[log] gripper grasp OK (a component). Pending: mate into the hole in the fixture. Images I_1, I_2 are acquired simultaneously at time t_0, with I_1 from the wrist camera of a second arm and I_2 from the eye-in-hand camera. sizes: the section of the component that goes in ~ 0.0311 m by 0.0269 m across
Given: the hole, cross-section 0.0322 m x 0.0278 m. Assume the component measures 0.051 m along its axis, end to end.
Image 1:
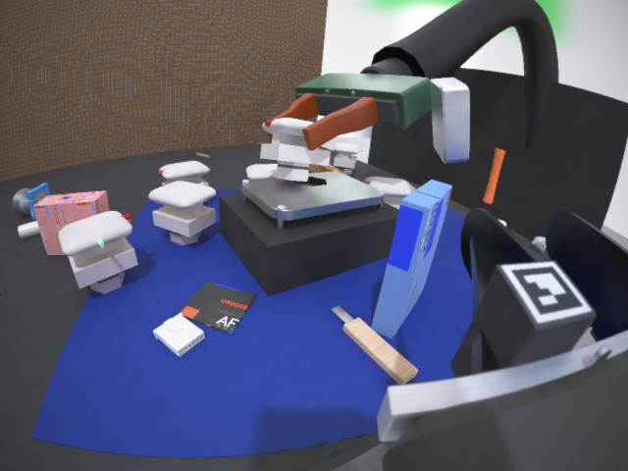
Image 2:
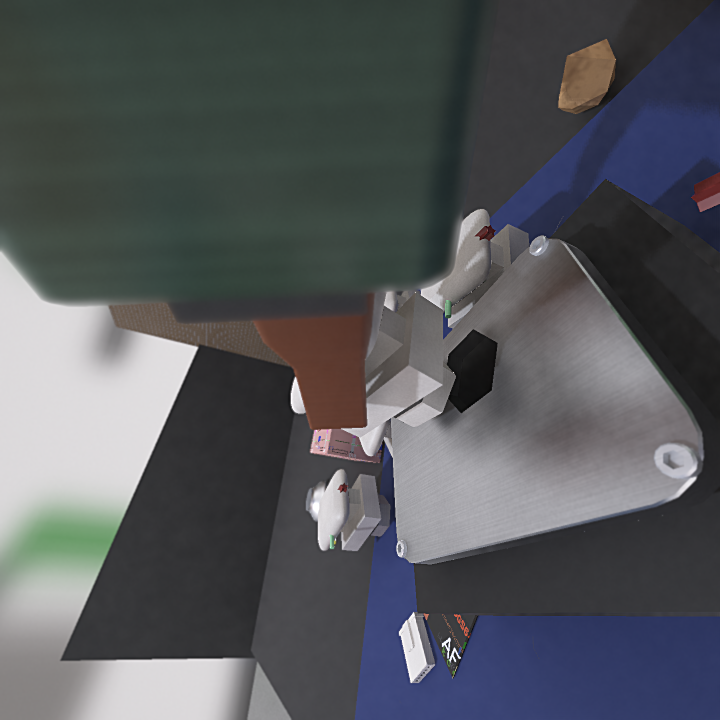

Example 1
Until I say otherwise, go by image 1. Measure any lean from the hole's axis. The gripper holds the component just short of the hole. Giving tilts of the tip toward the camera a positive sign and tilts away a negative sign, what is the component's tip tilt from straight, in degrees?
+12°

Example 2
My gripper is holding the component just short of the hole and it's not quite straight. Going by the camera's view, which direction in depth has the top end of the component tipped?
Away from the camera

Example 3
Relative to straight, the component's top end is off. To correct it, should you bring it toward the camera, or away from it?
toward

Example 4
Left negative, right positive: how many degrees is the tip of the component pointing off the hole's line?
-3°

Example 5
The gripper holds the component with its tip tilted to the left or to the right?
The tip is tilted to the left.

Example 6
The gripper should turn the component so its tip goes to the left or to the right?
So the tip goes to the right.

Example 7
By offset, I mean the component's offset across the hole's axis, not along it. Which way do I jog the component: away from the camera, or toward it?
away

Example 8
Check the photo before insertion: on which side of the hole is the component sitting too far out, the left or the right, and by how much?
The left, 17.3 mm

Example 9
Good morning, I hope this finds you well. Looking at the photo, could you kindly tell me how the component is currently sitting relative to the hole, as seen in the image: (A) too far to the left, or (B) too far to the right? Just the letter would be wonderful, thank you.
A

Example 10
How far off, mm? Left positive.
17.3 mm
